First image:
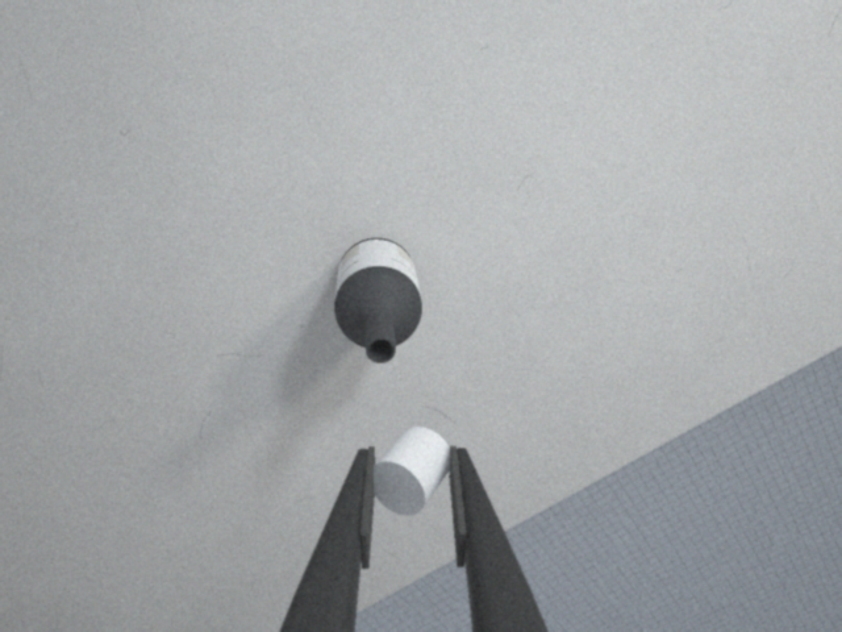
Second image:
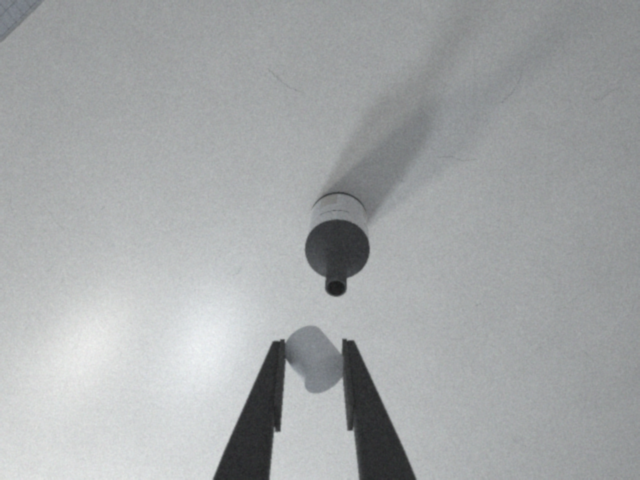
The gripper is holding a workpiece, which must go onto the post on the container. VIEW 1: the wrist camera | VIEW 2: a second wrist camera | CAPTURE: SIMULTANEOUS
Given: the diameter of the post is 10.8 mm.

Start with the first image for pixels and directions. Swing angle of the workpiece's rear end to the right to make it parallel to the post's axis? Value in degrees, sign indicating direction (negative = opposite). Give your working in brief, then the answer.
Leading end at (426, 452)
10 mm back along its center line: (409, 472)
If it were straight, that would be at (429, 475)
The difference has a component of 19.6 px to the left
At about 3.71 px/mm, that's 19.6 / 3.71 = 5.3 mm
Its rear end leans asin(5.3 / 10) = 32° that way, so its leading end points to the right
Answer: 32
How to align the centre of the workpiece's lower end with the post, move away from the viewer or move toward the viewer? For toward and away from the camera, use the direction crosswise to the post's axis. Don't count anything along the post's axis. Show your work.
The first image: leading end at (426, 452), post at (380, 350)
The second image: leading end at (303, 343), post at (335, 288)
Let g be the gap along the axis, d the offset away from the first image's camera, and s the offset to the right in the first image
s ≈ 10.8 mm
In the first image it looks 29.5 mm out along the axis: 0.47 g + 0.88 d - 0.05 s = 29.5
In the second image it looks 21.2 mm out along the axis: 0.57 g - 0.82 d + 0.07 s = 21.2
Solving: g = 48.1 mm, d = 8.5 mm
Answer: toward
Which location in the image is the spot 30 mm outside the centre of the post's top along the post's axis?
(383, 397)
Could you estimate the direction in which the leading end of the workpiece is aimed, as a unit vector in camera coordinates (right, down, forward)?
[0.44, -0.37, 0.82]
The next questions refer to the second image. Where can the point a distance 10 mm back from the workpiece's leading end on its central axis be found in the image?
(316, 360)
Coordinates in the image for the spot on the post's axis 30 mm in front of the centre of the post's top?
(334, 329)
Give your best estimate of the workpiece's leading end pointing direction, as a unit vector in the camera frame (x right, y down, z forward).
[-0.50, -0.44, 0.75]
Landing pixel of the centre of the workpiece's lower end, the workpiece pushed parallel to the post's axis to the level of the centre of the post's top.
(312, 273)
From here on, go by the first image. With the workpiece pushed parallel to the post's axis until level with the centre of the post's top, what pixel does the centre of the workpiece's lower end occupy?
(413, 368)
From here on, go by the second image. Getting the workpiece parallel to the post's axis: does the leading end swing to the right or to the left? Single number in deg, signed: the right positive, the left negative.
32
